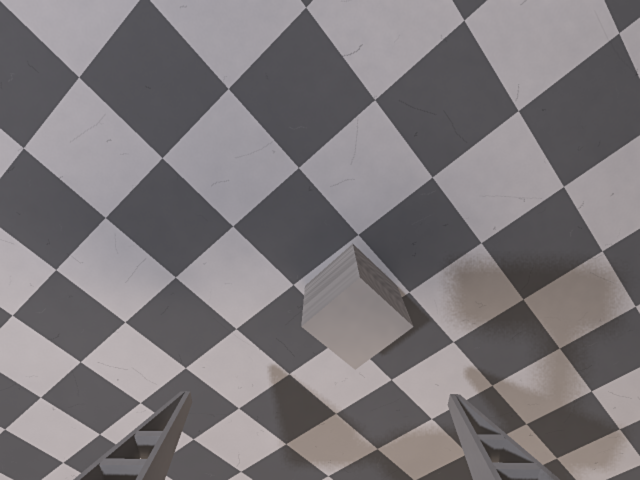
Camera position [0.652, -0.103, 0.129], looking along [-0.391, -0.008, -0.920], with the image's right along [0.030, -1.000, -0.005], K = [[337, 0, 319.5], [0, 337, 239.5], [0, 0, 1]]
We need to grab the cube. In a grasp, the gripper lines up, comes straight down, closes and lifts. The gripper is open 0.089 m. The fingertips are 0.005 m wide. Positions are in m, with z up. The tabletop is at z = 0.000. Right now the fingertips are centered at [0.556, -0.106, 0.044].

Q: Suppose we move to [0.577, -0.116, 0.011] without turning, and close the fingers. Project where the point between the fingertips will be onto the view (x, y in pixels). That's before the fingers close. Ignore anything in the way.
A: [346, 297]

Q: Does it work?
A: Yes.
